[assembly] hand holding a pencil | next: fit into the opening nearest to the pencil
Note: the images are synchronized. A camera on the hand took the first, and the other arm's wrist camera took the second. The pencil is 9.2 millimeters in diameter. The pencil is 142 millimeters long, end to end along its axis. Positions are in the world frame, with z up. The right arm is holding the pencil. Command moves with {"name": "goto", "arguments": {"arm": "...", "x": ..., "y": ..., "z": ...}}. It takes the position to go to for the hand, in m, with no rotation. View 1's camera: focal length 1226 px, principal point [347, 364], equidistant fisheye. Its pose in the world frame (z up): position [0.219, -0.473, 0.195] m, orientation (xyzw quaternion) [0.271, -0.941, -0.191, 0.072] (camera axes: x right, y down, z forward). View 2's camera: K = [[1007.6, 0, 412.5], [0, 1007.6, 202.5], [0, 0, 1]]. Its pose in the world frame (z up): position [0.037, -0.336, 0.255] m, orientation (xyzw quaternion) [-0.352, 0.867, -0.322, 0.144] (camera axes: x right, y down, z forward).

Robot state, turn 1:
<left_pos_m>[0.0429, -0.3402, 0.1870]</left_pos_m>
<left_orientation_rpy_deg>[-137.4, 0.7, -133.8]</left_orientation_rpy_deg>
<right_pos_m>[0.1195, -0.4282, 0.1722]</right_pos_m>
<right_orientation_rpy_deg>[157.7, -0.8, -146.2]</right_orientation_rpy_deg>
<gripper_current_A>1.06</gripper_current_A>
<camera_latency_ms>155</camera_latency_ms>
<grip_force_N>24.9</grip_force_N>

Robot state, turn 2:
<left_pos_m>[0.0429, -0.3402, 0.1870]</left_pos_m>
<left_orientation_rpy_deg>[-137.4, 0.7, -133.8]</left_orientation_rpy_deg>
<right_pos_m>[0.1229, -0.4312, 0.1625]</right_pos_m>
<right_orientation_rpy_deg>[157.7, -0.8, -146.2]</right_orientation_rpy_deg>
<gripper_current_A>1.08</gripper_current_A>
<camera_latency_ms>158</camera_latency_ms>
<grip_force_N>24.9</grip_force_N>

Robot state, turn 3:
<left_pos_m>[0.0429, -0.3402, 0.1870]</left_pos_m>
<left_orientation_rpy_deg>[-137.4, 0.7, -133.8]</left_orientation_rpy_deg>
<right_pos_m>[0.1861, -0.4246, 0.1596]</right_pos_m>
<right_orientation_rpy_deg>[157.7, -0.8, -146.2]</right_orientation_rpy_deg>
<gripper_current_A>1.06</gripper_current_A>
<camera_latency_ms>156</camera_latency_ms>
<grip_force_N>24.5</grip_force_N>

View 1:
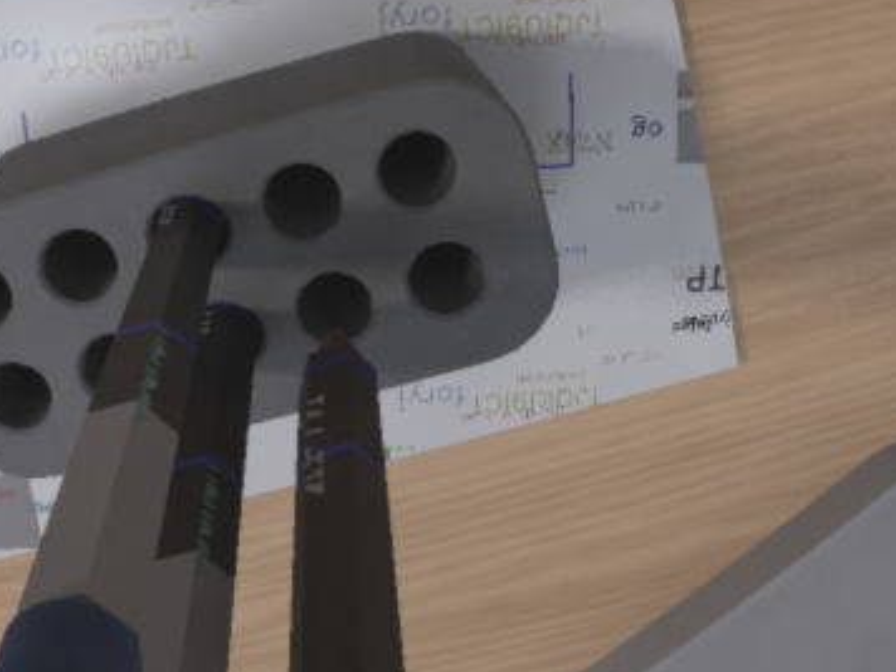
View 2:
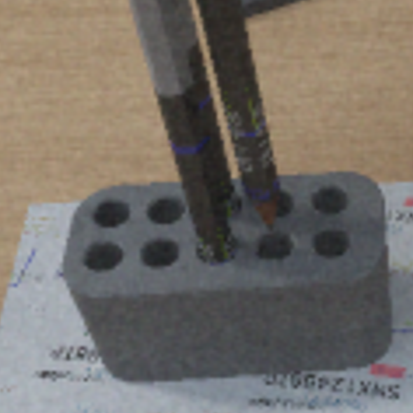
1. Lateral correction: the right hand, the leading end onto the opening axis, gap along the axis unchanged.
{"name": "goto", "arguments": {"arm": "right", "x": 0.1861, "y": -0.4246, "z": 0.1596}}
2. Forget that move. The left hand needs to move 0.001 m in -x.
{"name": "goto", "arguments": {"arm": "left", "x": 0.0419, "y": -0.3402, "z": 0.1870}}
